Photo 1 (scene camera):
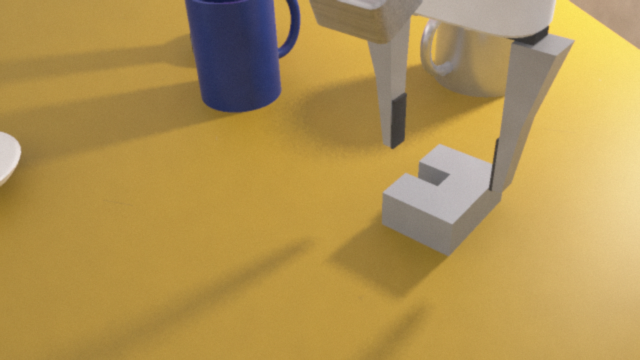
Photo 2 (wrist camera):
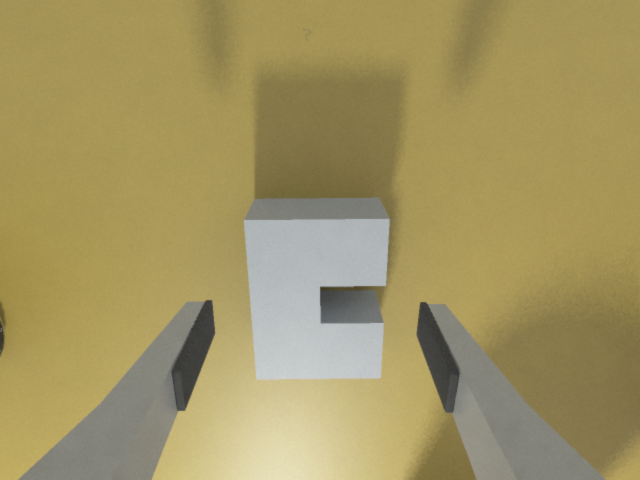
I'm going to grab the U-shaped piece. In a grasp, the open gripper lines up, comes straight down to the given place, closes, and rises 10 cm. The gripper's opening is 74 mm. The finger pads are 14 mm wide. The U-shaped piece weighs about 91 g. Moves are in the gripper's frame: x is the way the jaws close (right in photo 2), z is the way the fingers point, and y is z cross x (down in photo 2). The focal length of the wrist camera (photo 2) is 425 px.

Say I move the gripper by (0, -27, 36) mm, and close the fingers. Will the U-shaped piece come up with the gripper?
Yes

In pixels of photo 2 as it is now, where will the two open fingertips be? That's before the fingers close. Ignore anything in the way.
(229, 214) and (406, 216)

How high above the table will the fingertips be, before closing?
10 mm

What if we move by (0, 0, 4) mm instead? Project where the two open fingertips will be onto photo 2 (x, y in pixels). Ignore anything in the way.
(217, 310) and (416, 312)

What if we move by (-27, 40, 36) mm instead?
(179, 347) and (335, 349)

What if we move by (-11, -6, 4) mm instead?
(185, 296) and (387, 298)
